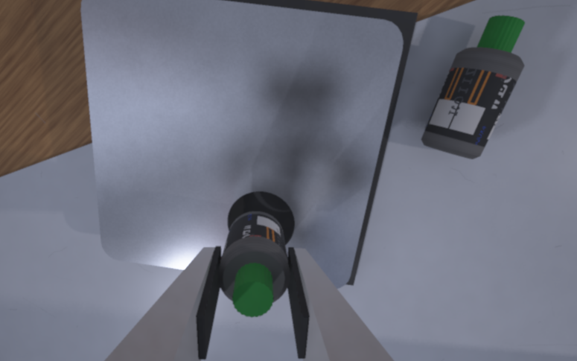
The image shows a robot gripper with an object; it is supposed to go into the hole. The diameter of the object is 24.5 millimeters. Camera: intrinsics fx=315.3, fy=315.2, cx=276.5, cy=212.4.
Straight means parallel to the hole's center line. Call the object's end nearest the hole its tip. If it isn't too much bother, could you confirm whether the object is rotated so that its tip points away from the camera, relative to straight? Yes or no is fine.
Yes

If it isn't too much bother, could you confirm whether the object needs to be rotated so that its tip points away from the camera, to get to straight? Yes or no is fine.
No

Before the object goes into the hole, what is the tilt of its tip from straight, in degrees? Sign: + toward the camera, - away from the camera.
-4°

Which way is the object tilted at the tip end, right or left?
Left

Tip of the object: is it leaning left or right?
Left.

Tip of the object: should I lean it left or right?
Right.

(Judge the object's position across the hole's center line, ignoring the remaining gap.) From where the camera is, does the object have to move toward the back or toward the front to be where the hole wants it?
front

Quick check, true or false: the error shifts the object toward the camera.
False

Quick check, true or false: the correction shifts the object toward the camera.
True
